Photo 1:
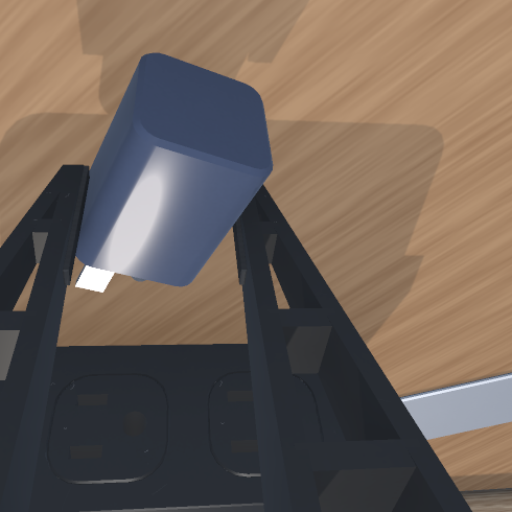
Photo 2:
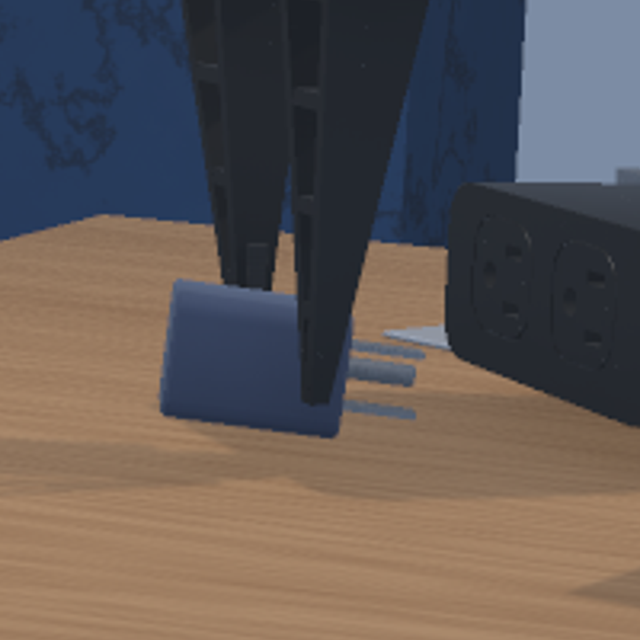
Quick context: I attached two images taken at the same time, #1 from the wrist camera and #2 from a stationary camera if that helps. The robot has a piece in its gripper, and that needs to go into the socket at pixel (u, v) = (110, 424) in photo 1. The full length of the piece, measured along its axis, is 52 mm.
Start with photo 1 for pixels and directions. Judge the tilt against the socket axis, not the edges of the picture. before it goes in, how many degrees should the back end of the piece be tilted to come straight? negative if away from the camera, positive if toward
-8°
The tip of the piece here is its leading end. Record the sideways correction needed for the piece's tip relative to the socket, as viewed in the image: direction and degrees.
Right, 19°
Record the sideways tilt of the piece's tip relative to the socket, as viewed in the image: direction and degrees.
Left, 19°
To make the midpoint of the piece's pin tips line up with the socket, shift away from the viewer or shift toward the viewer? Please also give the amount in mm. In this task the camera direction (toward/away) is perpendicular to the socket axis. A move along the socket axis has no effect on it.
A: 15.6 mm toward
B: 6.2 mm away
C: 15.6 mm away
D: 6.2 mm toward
A
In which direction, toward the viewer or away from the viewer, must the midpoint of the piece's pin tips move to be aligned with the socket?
Toward
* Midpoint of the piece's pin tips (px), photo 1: [114, 268]
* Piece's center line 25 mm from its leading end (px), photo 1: [153, 201]
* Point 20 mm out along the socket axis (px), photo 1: [108, 377]
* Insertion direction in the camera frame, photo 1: [-0.09, 0.83, 0.55]
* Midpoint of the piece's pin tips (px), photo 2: [416, 380]
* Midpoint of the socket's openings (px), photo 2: [582, 305]
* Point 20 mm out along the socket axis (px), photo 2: [499, 305]
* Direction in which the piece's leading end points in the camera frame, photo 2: [0.97, 0.12, 0.21]
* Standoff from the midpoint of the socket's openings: 38.4 mm
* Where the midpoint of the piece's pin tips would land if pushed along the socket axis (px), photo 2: [577, 377]
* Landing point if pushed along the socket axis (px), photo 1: [116, 365]
